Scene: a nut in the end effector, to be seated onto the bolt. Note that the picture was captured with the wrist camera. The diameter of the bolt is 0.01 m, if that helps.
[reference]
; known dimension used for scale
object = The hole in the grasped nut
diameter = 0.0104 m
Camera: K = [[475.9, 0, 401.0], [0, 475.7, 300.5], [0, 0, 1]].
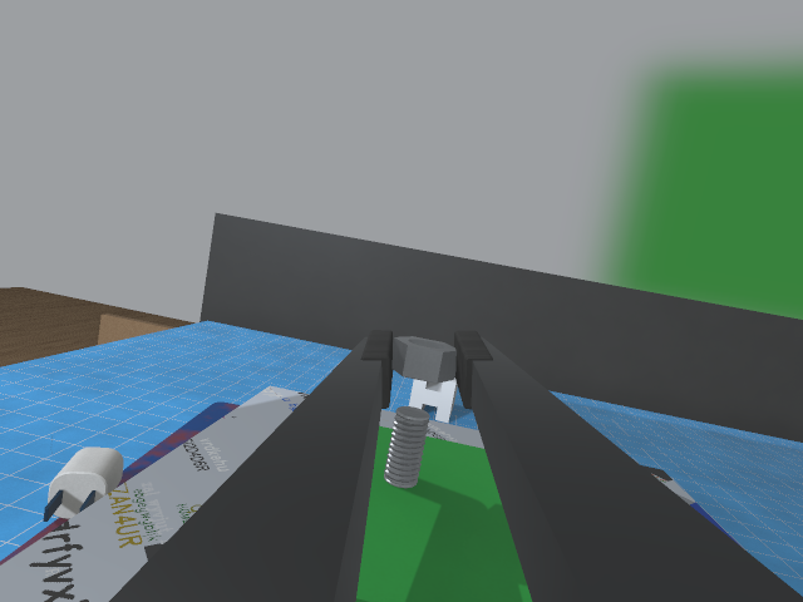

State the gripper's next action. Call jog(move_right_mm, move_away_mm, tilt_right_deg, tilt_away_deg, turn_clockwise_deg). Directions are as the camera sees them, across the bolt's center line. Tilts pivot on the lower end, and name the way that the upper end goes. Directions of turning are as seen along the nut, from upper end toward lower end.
jog(-0.2, -0.1, 0, 0, 0)
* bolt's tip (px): x=413, y=412
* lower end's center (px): x=421, y=373
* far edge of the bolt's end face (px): x=414, y=406
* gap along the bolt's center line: 11.2 mm
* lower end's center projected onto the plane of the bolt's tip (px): x=413, y=412
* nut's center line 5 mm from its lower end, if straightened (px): x=424, y=356
